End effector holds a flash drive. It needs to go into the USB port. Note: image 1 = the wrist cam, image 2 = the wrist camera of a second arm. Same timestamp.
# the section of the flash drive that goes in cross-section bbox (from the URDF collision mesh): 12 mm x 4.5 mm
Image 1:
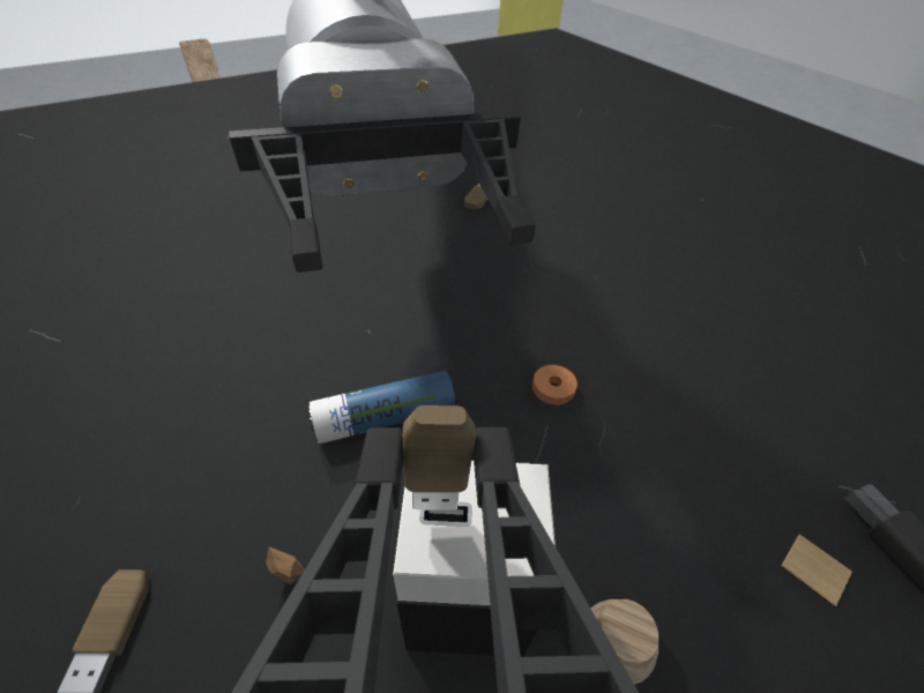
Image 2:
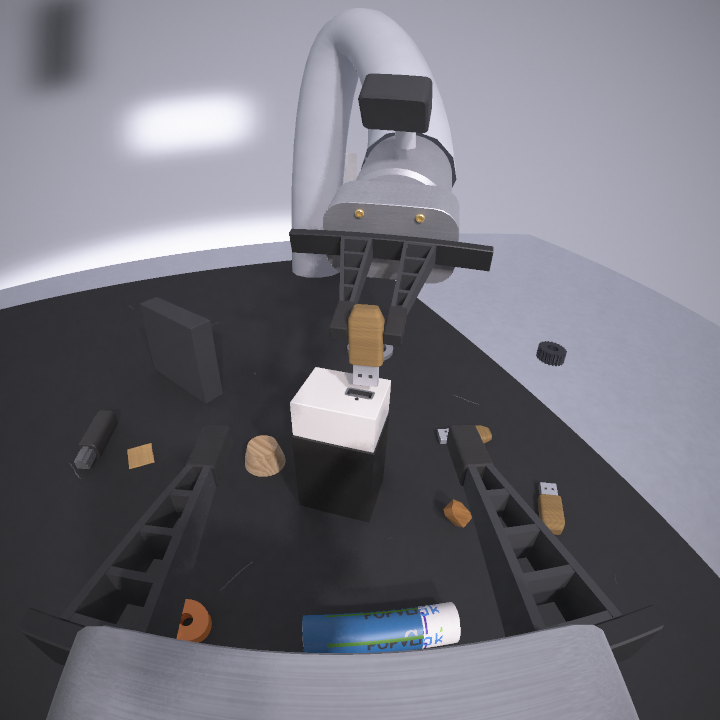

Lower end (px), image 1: (435, 502)
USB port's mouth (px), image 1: (446, 513)
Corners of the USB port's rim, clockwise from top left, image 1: (424, 503), (468, 506), (467, 522), (423, 520)
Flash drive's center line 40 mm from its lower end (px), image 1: (440, 415)
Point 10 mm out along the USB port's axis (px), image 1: (446, 496)
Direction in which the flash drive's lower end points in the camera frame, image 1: [-0.07, 0.69, 0.72]
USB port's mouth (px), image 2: (359, 393)
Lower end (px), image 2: (366, 383)
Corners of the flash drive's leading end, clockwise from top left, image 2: (355, 379), (378, 382), (377, 387), (353, 384)
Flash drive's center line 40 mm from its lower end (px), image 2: (366, 307)
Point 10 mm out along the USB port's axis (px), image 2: (360, 376)
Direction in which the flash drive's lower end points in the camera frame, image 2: [0.01, 0.87, 0.50]
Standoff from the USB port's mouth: 7 mm
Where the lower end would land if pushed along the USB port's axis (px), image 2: (365, 394)
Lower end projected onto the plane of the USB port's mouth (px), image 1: (435, 512)
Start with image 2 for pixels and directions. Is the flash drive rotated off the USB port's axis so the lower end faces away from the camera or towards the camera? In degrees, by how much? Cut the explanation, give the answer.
Towards, 1 degree
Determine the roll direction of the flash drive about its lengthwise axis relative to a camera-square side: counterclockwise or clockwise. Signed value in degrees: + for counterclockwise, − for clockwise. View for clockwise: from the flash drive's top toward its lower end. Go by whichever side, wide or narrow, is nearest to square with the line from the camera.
-11
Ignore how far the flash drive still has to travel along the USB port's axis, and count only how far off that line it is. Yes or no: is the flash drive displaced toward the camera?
Yes
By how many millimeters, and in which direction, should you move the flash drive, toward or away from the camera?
1 mm away from the camera
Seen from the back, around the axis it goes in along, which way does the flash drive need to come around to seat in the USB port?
Clockwise
